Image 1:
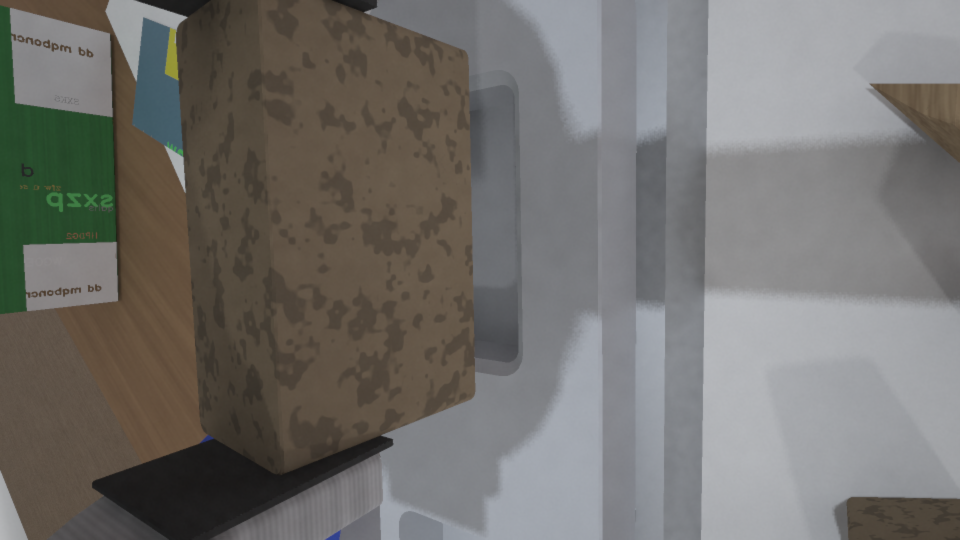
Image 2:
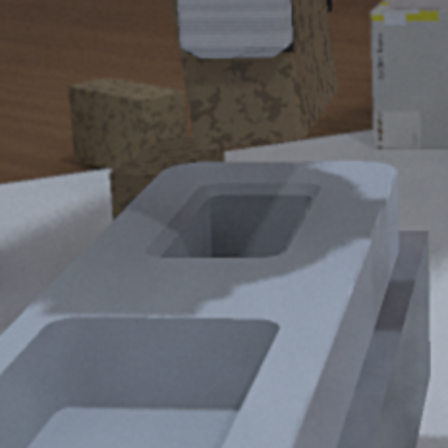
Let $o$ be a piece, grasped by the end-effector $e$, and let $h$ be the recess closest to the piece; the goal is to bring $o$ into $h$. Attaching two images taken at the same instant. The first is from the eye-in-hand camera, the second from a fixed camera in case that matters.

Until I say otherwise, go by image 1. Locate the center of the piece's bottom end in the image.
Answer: (422,230)
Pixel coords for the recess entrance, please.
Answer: (460,227)
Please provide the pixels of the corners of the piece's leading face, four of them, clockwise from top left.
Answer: (375,77), (469,46), (476,402), (385,377)
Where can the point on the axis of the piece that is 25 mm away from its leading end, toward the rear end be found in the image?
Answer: (249,233)
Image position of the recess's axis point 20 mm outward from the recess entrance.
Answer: (380,229)
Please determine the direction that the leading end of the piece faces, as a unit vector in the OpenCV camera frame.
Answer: [0.65, -0.07, 0.76]
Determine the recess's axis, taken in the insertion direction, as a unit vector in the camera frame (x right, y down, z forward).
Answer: [0.57, -0.08, 0.82]
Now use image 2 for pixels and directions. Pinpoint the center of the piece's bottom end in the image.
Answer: (271,118)
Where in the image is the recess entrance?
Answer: (238,217)
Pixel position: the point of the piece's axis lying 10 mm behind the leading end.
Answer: (263,64)
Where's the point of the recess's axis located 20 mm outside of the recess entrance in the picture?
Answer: (233,111)
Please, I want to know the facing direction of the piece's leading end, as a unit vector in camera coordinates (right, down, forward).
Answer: [0.14, 0.94, 0.30]
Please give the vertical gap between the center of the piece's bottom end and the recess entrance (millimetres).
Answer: 18.7 mm
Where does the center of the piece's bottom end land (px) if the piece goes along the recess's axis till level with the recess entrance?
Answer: (276,217)
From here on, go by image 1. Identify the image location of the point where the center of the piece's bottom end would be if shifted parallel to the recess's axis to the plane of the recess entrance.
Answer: (493,228)
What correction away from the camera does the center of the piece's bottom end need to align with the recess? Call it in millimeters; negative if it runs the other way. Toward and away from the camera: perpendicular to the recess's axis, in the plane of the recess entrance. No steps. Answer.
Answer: 7.2
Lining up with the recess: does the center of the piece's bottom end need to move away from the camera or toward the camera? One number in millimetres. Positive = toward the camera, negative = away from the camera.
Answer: -7.2
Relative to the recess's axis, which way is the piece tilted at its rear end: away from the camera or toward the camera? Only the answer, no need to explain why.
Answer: away
